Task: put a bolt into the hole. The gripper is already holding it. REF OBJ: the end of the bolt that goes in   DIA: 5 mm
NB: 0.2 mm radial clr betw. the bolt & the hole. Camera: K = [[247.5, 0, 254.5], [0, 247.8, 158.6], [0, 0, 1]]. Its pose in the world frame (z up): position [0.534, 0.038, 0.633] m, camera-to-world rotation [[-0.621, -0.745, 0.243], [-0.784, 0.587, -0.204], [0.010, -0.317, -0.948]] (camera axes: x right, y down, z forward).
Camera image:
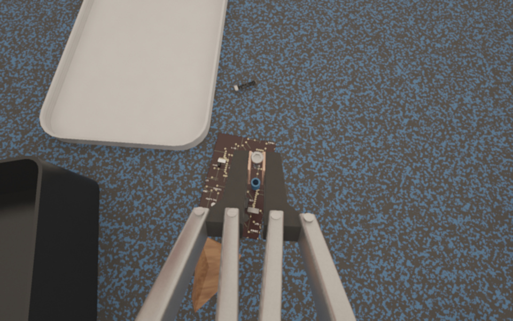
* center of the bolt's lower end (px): [256, 165]
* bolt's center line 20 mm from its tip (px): [257, 159]
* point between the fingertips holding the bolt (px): [257, 158]
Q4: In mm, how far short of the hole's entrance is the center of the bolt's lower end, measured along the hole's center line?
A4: Hard to tell from nearly end-on: roughly 47 to 70 mm. A side view would help.
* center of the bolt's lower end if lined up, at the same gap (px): [256, 165]
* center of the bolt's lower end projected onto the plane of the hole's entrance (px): [255, 182]
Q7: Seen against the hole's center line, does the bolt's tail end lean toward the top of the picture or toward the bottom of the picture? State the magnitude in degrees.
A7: down, 6°
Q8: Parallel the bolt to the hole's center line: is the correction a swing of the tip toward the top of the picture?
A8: no
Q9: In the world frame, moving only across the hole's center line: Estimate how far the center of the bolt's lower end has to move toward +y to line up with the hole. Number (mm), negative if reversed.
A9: 0.0
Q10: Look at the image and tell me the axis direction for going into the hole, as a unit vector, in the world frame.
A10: [0.00, 0.00, -1.00]
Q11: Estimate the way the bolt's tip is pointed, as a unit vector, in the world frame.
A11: [0.08, -0.06, -0.99]
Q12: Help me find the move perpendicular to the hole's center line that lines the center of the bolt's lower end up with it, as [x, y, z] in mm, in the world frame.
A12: [0.0, 0.0, 0.0]
